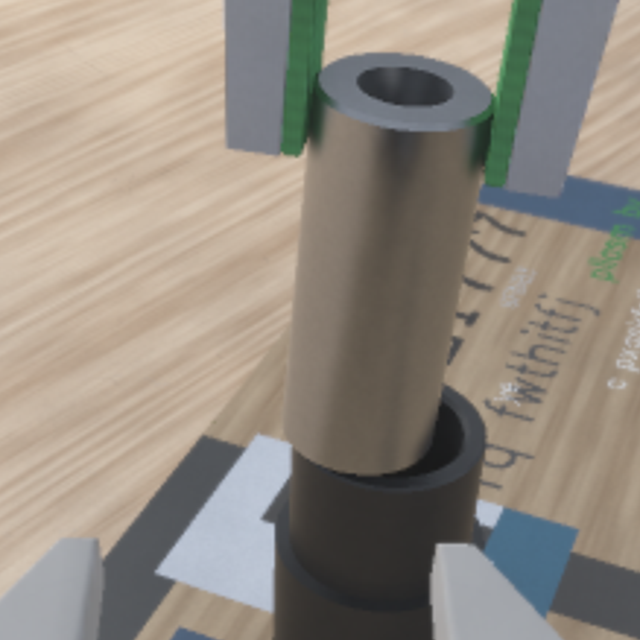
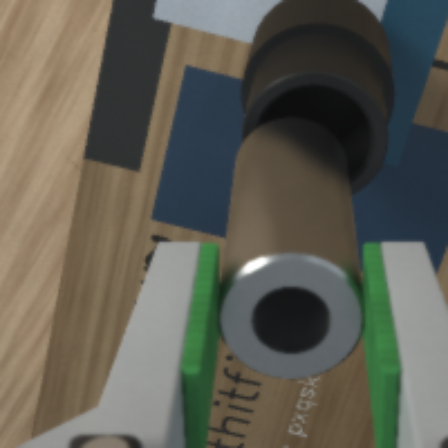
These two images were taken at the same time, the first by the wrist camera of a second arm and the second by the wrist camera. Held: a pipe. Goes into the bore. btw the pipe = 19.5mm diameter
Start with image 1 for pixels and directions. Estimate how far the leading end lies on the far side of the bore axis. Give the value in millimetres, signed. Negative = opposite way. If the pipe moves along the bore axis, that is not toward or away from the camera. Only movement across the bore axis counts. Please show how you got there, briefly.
Image 1: leading end at (357, 425), bore at (389, 425)
Image 2: leading end at (291, 169), bore at (314, 140)
Let g be the gap along the axis, d the offset away from image 1's camera, and s the offset to the right in image 1
s ≈ -4.2 mm
In image 1 it looks -0.4 mm out along the axis: 0.79 g + 0.62 d + 0.01 s = -0.4
In image 2 it looks 5.3 mm out along the axis: 0.43 g - 0.9 d - 0.1 s = 5.3
Solving: g = 2.8 mm, d = -4.1 mm
Answer: -4.1
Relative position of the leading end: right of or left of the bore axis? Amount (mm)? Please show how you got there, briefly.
Leading end at (357, 425), bore at (389, 425)
Gap along the axis ≈ 2.8 mm
Pushed straight in, it lands at (356, 442)
Its miss has a component of 32.0 px left
Scale that way ≈ 7.68 px/mm
Offset = 32.0 / 7.68 = 4.2 mm
Answer: 4.2 mm left
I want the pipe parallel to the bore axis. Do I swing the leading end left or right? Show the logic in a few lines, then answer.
Leading end at (357, 425)
30 mm back along its center line: (386, 216)
If it were straight, that would be at (372, 217)
The difference has a component of 14.2 px right
At about 8.87 px/mm, that's 14.2 / 8.87 = 1.6 mm
Its tail end leans asin(1.6 / 30) = 3° that way, so its leading end points left
Answer: right
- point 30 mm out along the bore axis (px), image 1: (408, 223)
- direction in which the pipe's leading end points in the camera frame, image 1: [-0.09, 0.78, 0.62]
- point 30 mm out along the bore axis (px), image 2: (308, 228)
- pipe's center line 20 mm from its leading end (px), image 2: (291, 225)
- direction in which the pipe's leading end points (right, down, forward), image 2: [0.00, -0.38, 0.93]
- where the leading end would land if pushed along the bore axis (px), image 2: (292, 162)
